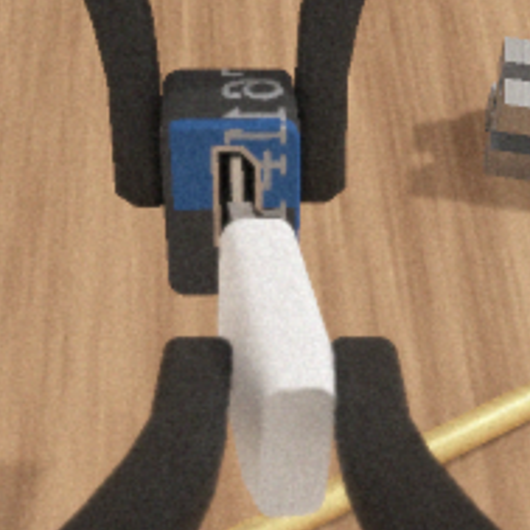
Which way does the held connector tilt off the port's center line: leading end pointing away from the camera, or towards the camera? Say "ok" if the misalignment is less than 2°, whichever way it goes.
Away
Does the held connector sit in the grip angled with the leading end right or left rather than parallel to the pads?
Left
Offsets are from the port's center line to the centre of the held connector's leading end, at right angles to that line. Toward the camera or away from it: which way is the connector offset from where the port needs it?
Toward
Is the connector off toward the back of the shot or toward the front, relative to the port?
Toward the front
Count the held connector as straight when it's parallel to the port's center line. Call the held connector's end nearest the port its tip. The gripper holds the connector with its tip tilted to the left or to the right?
The tip is tilted to the left.
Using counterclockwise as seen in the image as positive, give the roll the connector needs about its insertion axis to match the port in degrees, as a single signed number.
4
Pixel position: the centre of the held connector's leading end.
(243, 250)
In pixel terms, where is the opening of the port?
(237, 197)
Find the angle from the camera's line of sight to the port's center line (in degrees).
33
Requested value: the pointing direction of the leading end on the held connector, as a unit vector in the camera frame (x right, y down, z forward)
[-0.18, -0.58, 0.80]
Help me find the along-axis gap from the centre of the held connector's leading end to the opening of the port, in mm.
18
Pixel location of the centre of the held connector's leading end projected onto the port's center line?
(241, 278)
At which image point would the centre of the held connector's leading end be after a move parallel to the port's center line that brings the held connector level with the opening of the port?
(239, 170)
